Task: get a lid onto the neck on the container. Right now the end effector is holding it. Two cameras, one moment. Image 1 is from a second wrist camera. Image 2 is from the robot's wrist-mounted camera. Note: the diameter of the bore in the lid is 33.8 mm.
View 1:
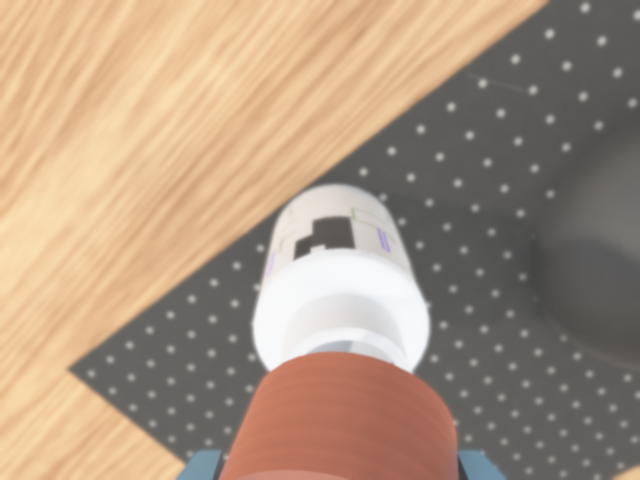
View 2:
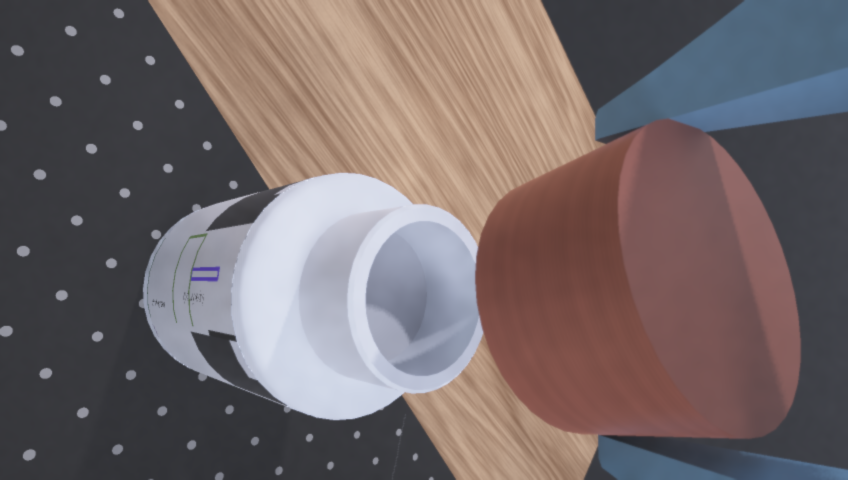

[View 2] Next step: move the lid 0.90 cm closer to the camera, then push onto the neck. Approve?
Not yet. Tilt the lid's tail end 11.8° down in the image and 6.4° farther from the camera, pivoting on its leading end. Then make that move, and slide it straight on.
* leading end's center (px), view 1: [350, 427]
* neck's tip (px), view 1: [344, 385]
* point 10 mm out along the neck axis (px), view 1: [347, 417]
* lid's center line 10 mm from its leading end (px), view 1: [341, 476]
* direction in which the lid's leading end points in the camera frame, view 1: [0.21, -0.49, 0.85]
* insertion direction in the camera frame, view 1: [0.00, -0.40, 0.91]
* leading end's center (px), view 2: [570, 300]
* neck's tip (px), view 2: [428, 297]
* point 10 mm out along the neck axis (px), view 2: [471, 299]
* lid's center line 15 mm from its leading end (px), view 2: [662, 280]
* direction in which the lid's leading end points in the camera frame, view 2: [-0.56, 0.26, 0.79]
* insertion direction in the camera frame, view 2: [-0.65, 0.04, 0.76]
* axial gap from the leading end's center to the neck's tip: 2.17 cm
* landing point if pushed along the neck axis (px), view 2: [465, 296]
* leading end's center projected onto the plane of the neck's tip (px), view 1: [345, 354]
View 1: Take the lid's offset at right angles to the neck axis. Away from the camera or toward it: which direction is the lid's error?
Toward the camera.
